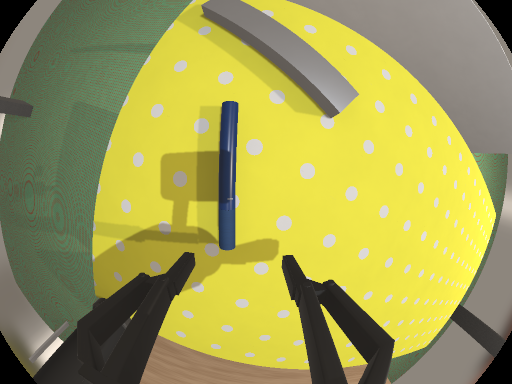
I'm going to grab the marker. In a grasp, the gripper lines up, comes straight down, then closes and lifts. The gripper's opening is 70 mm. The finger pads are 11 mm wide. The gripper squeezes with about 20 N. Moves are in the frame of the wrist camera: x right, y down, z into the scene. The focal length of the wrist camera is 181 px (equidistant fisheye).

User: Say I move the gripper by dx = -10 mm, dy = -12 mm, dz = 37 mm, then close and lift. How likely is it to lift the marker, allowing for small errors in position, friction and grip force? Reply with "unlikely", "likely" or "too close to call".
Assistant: too close to call

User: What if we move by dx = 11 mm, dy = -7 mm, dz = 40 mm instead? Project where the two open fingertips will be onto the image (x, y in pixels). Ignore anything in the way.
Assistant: (217, 239) and (287, 240)

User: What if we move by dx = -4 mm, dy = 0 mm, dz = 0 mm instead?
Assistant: (190, 258) and (277, 261)

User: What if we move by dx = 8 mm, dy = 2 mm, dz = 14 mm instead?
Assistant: (209, 255) and (289, 256)

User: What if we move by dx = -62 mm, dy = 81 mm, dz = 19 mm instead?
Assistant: (157, 310) and (216, 320)
